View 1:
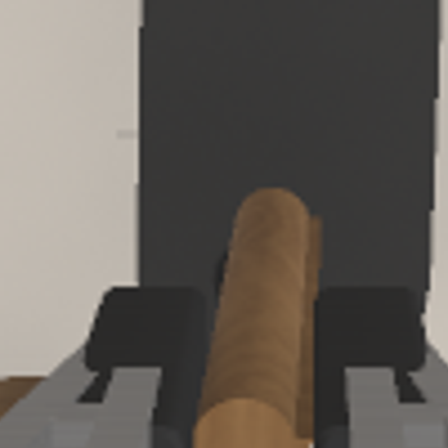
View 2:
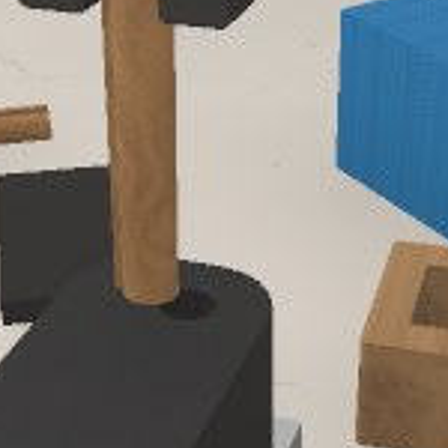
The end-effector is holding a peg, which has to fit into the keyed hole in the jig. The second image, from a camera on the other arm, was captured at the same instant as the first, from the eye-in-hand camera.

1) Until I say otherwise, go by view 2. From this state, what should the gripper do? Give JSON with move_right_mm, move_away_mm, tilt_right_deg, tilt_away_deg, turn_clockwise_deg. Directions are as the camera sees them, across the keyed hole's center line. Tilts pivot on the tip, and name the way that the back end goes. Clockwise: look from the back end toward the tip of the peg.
{"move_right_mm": 4.9, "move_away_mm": 6.0, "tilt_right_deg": -3, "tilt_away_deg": -3, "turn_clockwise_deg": -2}
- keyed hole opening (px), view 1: [251, 281]
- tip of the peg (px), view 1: [272, 223]
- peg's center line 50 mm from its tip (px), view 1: [246, 426]
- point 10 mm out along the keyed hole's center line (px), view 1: [248, 308]
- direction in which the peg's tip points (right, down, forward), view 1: [0.02, -0.22, 0.98]
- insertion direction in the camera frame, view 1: [0.00, -0.15, 0.99]
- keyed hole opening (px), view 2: [188, 302]
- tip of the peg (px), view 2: [151, 291]
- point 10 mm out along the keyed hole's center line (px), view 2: [185, 238]
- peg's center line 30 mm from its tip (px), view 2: [144, 59]
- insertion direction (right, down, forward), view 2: [0.00, 0.75, 0.66]
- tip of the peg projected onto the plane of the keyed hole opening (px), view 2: [154, 329]
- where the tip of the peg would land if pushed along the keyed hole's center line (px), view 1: [273, 210]
